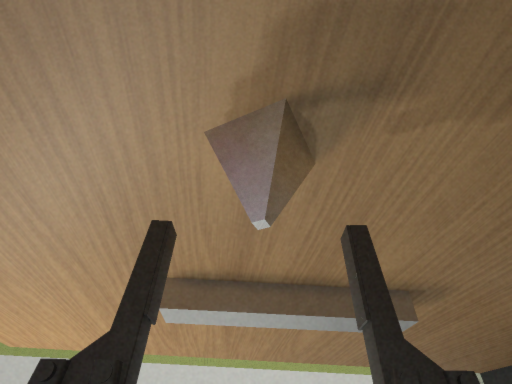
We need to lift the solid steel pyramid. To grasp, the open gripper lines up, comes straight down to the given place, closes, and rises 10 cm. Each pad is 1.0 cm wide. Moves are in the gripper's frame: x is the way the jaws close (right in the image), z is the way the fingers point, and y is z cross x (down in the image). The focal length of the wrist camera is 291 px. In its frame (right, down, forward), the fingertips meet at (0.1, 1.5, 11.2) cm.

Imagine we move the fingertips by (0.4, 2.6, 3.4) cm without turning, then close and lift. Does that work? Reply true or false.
false

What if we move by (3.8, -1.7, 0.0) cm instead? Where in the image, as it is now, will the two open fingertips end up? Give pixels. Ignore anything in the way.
(275, 202) and (467, 206)

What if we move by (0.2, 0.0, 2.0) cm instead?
(188, 189) and (339, 192)
